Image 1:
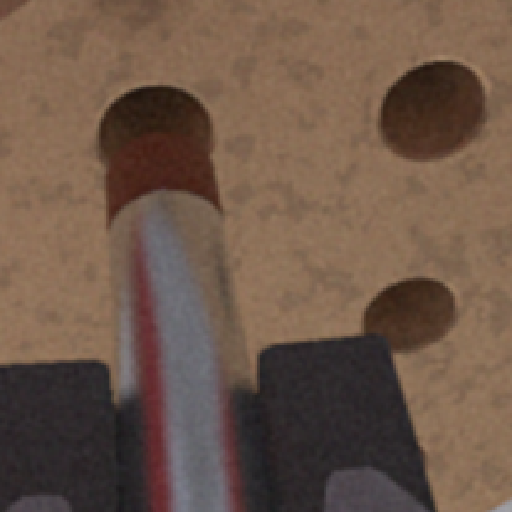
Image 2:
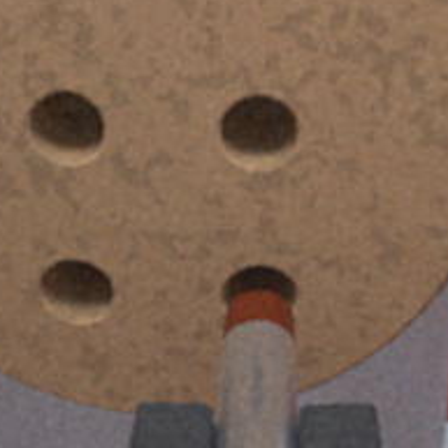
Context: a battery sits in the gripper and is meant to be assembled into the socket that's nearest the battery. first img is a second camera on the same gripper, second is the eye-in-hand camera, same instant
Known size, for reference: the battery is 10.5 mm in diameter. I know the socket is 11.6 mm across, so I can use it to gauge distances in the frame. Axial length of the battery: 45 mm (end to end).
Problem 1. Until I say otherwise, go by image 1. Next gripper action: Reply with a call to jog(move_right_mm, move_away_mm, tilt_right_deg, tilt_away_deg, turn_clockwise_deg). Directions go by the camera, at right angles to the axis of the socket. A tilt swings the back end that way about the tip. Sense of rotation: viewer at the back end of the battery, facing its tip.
jog(0.0, -0.2, 0, 0, 0)
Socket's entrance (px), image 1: [155, 136]
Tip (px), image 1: [160, 176]
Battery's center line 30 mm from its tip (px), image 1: [186, 415]
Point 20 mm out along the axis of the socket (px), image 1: [170, 268]
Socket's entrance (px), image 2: [259, 298]
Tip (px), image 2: [259, 318]
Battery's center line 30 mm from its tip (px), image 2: [256, 435]
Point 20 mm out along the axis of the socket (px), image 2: [258, 367]
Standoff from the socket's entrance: 6.5 mm
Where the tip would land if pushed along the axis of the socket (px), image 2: [259, 297]
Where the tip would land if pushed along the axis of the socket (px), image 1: [155, 137]
